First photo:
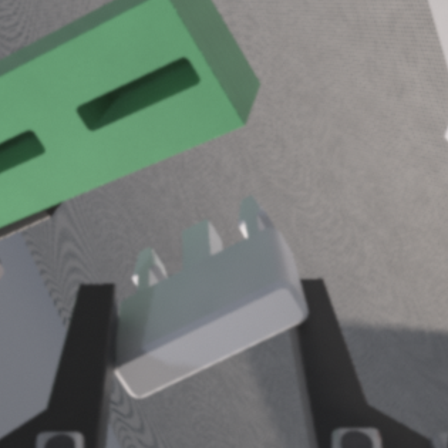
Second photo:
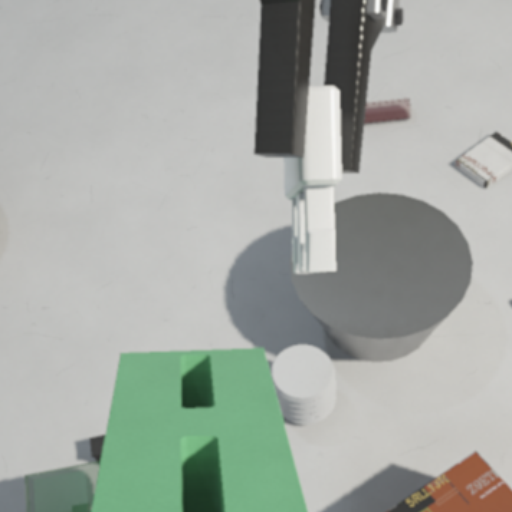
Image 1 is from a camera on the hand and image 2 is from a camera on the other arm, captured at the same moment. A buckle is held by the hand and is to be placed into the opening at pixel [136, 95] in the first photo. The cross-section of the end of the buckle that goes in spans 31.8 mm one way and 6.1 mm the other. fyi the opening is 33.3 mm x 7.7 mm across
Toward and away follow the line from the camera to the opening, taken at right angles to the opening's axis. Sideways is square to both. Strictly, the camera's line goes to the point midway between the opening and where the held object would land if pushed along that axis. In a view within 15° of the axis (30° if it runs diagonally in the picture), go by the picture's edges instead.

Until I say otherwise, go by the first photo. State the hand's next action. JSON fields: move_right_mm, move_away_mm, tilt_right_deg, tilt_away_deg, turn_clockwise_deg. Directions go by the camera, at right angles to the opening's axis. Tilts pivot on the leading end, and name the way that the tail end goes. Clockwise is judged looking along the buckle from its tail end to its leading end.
{"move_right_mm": -27.5, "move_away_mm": -10.4, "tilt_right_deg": -10, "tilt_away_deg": 13, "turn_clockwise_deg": -1}
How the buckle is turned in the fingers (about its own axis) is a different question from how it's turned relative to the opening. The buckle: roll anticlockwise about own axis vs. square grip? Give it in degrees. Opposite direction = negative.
27.3
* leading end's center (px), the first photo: [201, 234]
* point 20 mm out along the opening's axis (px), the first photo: [110, 135]
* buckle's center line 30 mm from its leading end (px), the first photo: [207, 311]
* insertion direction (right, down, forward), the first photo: [0.28, -0.39, 0.88]
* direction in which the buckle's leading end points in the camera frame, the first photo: [0.03, -0.28, 0.96]
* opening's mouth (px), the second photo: [196, 379]
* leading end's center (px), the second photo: [313, 272]
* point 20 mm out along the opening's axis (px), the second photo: [193, 299]
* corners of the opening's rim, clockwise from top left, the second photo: [180, 355], [210, 354], [215, 407], [180, 408]
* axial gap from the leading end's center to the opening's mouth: 23.1 mm
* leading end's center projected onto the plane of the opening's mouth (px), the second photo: [312, 363]
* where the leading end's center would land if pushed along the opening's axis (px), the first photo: [222, 179]
